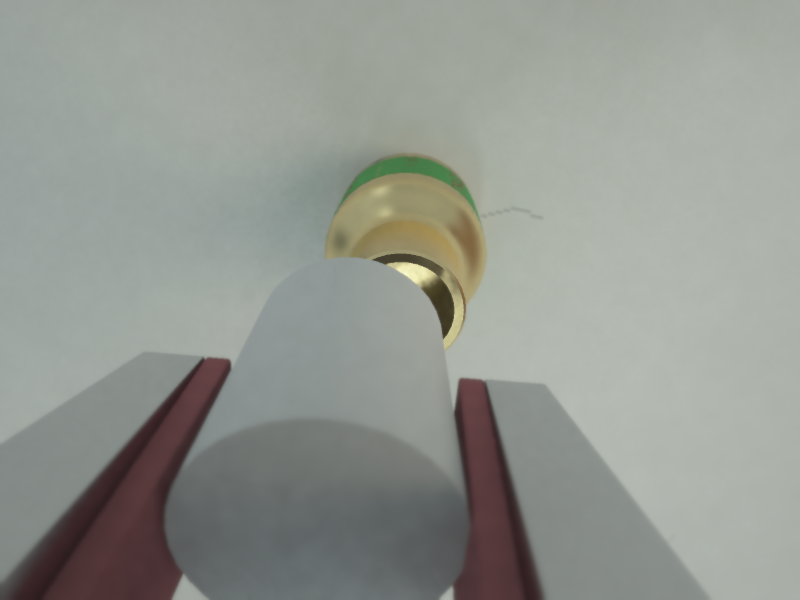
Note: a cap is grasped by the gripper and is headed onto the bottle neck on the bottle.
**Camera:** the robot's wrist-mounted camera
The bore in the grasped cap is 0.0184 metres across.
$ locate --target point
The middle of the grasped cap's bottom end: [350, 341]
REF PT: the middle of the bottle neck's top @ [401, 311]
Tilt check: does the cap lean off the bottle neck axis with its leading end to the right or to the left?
Left
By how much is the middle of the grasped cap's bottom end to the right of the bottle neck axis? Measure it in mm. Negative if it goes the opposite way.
-6
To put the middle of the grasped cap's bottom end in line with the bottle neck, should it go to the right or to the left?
Right
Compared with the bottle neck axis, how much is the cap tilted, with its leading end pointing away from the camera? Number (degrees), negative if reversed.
0
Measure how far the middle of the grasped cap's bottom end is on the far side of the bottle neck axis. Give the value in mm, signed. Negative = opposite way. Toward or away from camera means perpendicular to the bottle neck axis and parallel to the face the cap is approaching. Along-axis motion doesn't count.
0
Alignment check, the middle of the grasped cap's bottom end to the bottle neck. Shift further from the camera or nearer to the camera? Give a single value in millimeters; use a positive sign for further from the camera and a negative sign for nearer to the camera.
0
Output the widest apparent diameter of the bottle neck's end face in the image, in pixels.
129 px
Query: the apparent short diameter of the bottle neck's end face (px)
115 px
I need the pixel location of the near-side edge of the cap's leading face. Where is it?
[361, 257]
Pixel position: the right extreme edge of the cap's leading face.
[440, 353]
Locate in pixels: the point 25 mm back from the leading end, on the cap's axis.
[324, 507]
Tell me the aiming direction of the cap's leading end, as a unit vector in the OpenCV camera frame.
[0.00, -0.43, 0.90]
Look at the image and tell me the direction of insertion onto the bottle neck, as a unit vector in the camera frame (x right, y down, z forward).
[0.03, -0.43, 0.90]
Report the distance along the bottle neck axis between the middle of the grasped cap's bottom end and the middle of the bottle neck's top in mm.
11 mm
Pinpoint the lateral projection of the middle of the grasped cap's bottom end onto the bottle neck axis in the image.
[398, 352]
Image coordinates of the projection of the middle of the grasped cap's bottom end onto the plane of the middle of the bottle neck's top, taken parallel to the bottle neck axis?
[359, 302]
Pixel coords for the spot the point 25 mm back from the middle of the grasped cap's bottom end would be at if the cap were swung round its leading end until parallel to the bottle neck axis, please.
[312, 506]
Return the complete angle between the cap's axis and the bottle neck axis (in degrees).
2°
